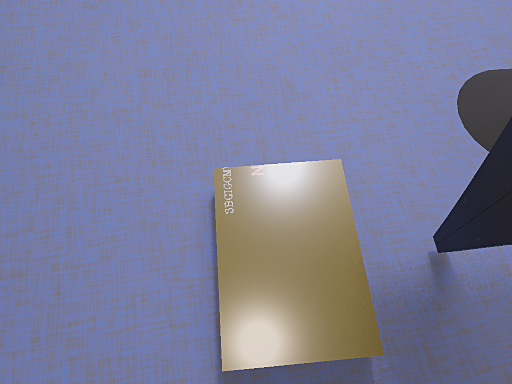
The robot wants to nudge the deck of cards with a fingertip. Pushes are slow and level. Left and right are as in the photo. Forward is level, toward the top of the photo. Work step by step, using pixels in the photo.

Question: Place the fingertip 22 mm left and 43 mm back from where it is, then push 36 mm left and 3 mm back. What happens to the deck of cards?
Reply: Center of mass: (287, 256)
Path: (415, 343) to (329, 352)
Looking along the push, its line passes 41 mm left of the center of mass.
Pushing on the left turns it clockwise.
Answer: It slides, and turns clockwise by about 20° (seen from above).
